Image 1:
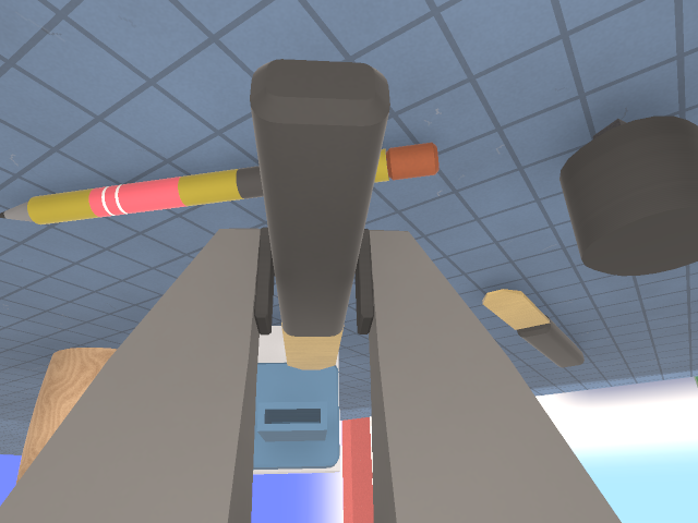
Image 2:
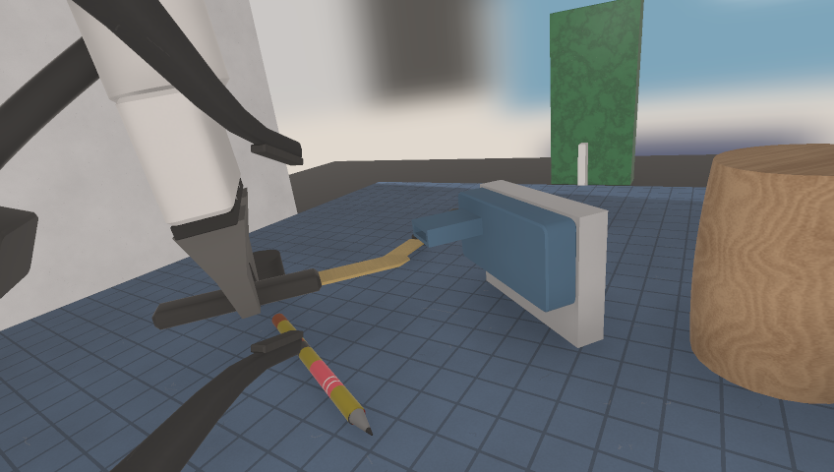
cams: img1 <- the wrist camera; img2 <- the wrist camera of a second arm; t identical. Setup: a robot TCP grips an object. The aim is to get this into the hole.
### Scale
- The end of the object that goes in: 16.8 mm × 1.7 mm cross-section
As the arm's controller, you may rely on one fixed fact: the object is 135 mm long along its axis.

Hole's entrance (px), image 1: (292, 416)
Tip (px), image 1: (311, 368)
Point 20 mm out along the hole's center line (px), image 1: (290, 406)
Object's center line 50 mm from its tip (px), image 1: (312, 324)
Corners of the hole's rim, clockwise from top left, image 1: (265, 409), (320, 408), (320, 423), (264, 423)
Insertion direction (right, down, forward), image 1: [-0.07, 0.45, 0.89]
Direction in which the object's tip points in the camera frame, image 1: [-0.08, 0.44, 0.89]
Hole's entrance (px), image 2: (419, 233)
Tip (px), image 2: (408, 257)
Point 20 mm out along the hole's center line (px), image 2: (386, 240)
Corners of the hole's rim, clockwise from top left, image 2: (413, 224), (425, 233), (426, 242), (414, 232)
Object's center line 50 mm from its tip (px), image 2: (324, 277)
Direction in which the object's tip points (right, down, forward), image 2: [0.94, -0.22, 0.28]
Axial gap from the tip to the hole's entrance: 7.1 mm
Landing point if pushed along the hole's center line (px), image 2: (419, 254)
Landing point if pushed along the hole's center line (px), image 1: (311, 373)

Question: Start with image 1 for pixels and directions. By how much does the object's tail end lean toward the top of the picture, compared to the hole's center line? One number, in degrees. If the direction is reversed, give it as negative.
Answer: -0.3

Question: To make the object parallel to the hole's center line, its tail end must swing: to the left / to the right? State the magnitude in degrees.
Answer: Left, 0.7°

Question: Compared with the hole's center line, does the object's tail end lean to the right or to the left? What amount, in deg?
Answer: Right, 0.7°

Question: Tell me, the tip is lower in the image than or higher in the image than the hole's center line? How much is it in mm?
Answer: Higher, 15.8 mm

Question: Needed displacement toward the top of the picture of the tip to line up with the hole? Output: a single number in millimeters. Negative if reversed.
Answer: -15.8
